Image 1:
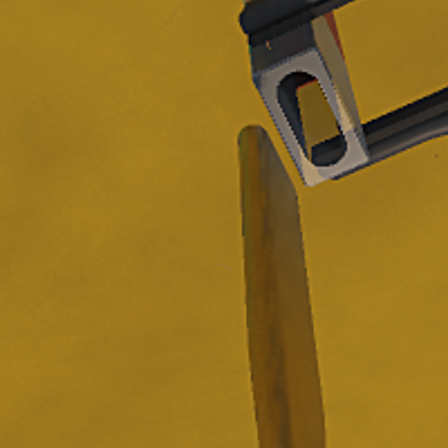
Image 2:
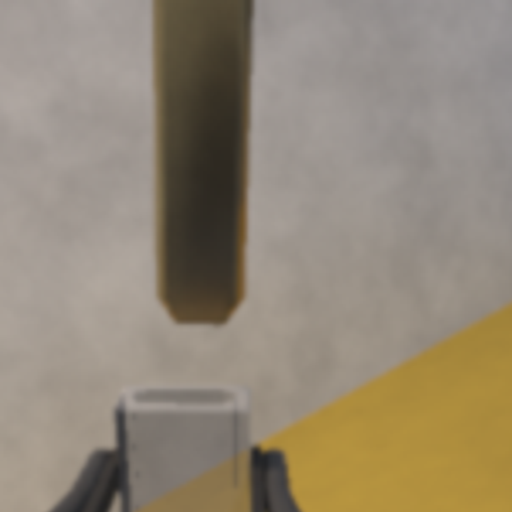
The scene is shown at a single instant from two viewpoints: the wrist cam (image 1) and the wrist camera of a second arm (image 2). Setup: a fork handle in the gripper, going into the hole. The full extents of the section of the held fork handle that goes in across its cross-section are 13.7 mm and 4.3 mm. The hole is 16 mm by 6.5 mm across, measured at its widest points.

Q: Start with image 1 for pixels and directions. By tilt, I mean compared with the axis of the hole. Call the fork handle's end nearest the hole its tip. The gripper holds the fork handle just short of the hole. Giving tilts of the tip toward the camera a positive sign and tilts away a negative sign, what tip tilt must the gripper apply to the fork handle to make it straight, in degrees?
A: +2°
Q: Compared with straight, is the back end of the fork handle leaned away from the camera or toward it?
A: Toward the camera
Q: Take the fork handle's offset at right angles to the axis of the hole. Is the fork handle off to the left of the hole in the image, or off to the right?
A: It's off to the left.
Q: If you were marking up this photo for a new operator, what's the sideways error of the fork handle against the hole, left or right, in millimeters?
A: Left, 7.2 mm
